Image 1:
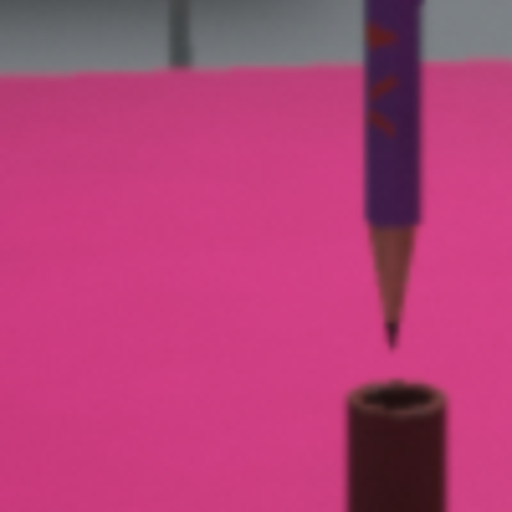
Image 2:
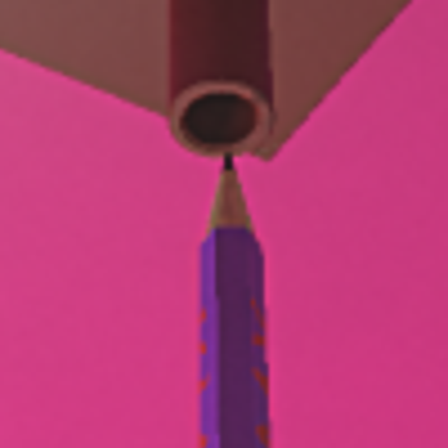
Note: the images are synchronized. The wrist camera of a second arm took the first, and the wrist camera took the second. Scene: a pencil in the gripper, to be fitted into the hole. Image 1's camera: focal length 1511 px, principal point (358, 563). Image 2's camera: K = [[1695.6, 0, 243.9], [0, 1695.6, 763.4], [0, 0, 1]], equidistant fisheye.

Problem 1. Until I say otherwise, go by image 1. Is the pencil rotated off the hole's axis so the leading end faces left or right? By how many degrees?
0 degrees
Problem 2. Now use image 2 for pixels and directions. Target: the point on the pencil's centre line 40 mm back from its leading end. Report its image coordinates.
(234, 417)
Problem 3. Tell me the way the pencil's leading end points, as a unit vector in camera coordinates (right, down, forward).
[-0.02, -0.89, 0.46]
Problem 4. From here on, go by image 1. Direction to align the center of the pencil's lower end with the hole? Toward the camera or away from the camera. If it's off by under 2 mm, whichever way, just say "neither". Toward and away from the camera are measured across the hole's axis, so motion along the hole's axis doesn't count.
neither
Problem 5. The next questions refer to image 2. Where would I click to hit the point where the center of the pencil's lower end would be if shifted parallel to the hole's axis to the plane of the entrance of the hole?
(227, 122)
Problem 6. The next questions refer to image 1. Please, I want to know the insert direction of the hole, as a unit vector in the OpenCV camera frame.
[0.01, 0.90, 0.43]
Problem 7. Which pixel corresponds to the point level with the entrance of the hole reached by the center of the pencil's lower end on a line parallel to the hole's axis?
(392, 396)
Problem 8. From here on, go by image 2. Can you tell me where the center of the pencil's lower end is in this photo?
(228, 154)
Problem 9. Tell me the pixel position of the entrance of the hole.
(221, 122)
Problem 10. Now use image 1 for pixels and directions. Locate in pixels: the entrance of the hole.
(396, 395)
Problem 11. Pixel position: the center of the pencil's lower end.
(392, 350)
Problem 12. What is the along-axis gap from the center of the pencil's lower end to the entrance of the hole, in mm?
5.8 mm
